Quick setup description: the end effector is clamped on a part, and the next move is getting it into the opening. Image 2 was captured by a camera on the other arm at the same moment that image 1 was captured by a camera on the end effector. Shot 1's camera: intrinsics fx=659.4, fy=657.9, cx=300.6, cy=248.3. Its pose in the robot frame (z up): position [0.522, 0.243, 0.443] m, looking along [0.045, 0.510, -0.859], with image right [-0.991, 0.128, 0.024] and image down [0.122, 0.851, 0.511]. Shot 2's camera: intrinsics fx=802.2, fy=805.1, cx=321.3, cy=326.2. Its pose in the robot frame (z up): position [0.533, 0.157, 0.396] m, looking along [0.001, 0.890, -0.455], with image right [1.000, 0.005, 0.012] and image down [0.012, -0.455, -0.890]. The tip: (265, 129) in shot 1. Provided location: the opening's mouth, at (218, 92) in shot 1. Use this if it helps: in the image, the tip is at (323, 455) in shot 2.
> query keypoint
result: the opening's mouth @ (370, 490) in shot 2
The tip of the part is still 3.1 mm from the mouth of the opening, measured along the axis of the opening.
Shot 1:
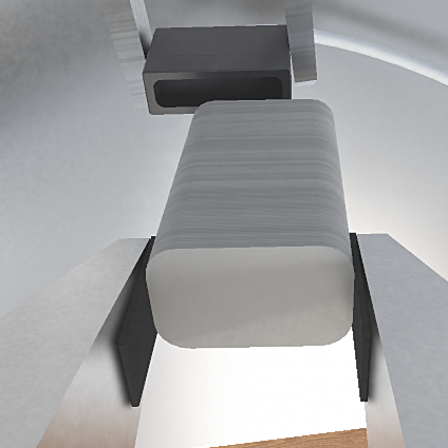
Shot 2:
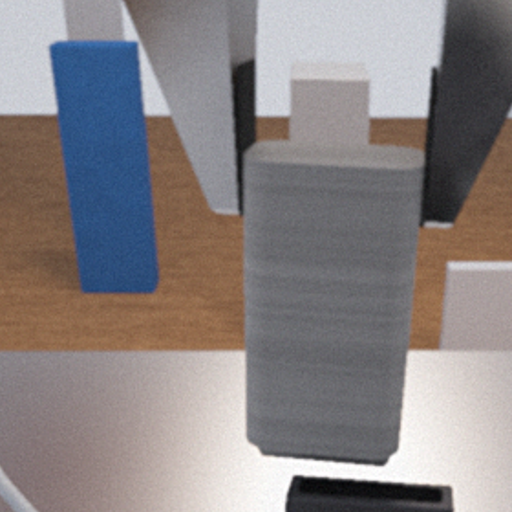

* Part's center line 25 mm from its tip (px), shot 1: (261, 179)
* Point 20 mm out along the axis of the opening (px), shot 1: (213, 138)
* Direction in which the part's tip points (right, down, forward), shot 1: [-0.01, -0.57, 0.82]
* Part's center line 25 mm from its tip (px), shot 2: (328, 350)
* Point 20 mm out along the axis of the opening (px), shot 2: (373, 399)
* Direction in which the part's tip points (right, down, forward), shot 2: [-0.03, 0.92, 0.40]
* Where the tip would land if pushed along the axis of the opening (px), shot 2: (323, 468)
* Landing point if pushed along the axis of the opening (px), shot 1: (265, 123)

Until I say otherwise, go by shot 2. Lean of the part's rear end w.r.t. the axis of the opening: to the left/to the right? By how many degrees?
1° right

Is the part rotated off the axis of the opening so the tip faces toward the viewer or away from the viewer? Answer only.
Away

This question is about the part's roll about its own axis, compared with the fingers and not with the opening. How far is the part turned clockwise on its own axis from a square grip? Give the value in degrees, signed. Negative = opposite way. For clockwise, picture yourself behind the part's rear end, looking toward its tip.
0

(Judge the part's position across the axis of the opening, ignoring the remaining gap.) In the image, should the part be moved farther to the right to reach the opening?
Yes

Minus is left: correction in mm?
10.0 mm

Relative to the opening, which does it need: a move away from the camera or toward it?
toward

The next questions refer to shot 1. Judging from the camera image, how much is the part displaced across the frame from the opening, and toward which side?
11.5 mm toward the right

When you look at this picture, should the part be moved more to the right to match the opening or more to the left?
left
